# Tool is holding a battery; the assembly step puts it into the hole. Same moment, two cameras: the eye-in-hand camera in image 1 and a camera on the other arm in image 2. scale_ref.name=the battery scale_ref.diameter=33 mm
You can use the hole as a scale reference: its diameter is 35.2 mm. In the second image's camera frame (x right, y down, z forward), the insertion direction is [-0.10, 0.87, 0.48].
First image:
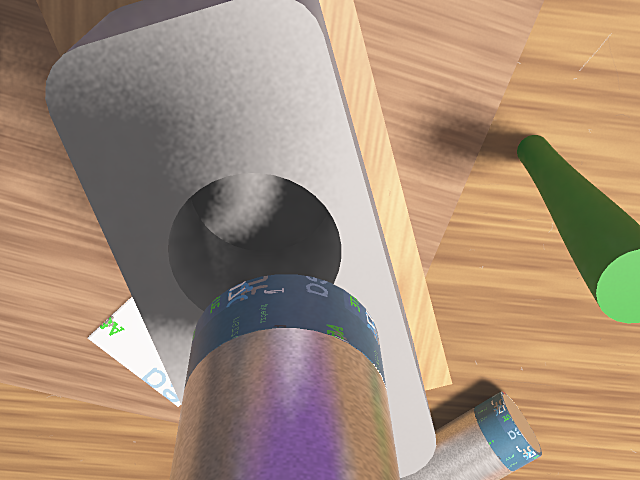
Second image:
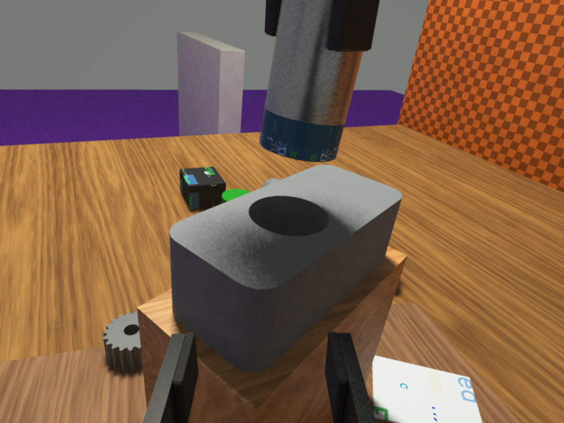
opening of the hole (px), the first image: (255, 253)
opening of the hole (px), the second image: (289, 214)
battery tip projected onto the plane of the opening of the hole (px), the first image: (287, 276)
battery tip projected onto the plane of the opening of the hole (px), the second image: (290, 205)
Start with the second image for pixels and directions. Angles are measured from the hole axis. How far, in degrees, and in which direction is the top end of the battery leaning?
4° to the right
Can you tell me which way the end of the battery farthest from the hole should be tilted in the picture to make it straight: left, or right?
Left
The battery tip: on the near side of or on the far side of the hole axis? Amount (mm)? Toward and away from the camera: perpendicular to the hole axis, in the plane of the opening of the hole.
far side, 8.4 mm
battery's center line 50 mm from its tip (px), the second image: (324, 17)
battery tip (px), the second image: (297, 148)
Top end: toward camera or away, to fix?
toward
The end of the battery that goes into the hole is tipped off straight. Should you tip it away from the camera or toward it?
away
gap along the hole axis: 26.9 mm
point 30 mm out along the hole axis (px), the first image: (247, 334)
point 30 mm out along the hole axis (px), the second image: (297, 148)
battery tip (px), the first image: (286, 350)
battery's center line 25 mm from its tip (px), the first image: (285, 457)
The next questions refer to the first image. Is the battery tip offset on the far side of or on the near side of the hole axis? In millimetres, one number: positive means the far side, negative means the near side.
4.8
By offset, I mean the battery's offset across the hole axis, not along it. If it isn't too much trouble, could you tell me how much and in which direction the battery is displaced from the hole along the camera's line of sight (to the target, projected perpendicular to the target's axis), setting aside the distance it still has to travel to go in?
4.8 mm away from the camera
